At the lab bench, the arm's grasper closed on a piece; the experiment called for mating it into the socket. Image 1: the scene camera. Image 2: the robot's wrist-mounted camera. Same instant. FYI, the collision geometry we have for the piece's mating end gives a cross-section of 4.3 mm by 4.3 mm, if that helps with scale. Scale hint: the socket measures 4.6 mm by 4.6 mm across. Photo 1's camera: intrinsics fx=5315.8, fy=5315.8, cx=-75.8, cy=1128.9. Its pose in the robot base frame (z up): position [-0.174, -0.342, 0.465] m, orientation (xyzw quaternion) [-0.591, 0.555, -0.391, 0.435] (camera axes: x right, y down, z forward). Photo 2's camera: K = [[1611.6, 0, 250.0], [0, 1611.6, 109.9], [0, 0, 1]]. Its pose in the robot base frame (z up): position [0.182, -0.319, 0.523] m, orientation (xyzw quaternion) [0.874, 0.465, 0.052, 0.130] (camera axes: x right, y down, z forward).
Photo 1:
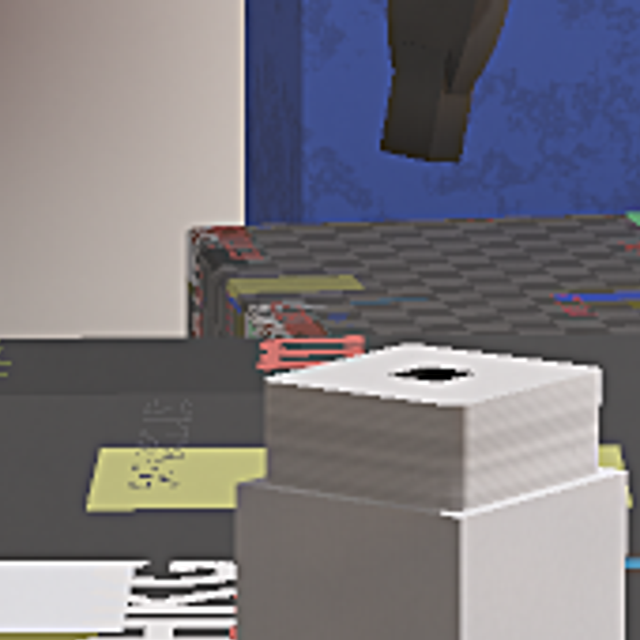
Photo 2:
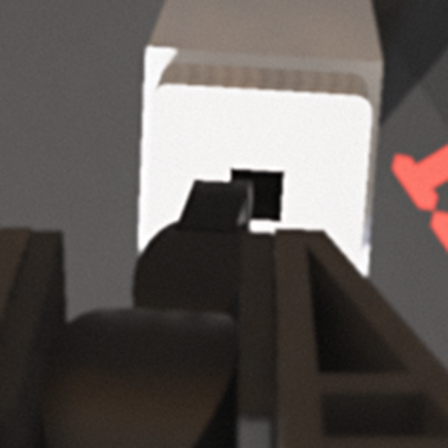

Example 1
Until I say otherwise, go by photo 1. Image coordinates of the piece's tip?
[419, 157]

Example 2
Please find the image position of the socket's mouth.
[432, 374]

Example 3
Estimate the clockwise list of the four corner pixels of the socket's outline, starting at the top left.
[389, 375], [426, 366], [476, 372], [439, 382]

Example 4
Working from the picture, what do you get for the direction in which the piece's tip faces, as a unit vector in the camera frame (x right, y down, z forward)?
[-0.15, 0.95, 0.27]

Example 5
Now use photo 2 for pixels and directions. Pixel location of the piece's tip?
[223, 204]

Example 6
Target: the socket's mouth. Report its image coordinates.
[256, 195]

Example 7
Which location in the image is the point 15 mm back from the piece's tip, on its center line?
[187, 308]

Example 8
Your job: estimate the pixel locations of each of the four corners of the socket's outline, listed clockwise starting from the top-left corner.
[230, 167], [284, 171], [281, 222], [227, 218]

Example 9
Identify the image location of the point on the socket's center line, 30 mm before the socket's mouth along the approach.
[243, 340]

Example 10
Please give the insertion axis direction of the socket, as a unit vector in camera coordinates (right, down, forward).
[0.03, -0.27, 0.96]

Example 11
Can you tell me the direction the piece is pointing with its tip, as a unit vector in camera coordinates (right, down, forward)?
[0.14, -0.40, 0.90]

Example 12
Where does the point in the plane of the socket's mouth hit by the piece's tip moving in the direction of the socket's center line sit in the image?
[232, 138]

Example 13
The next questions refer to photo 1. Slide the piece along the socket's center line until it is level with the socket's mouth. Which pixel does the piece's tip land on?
[417, 387]

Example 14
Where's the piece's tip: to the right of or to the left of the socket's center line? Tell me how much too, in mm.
1 mm left

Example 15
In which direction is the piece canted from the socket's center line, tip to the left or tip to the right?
Left

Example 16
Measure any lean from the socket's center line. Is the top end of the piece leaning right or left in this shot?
Right.

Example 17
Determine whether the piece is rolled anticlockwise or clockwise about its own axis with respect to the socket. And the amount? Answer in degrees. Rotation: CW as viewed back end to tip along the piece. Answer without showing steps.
3° anticlockwise

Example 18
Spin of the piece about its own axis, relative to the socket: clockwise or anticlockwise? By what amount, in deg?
3° anticlockwise

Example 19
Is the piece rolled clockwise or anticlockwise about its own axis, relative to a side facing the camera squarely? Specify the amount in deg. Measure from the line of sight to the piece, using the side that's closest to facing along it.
Unclear from this view: somewhere between 46° clockwise and 16° clockwise. I'd look again from closer, or from another side.

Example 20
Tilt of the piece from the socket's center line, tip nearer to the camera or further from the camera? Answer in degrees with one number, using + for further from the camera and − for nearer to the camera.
-3

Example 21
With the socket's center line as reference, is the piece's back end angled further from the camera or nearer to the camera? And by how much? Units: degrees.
3° further

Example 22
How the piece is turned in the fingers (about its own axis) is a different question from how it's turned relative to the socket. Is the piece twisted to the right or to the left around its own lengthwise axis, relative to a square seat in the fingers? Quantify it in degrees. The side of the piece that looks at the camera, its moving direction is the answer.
1° right

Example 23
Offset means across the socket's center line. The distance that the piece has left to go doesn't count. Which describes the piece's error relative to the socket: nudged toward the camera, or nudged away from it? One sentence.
It's nudged toward the camera.
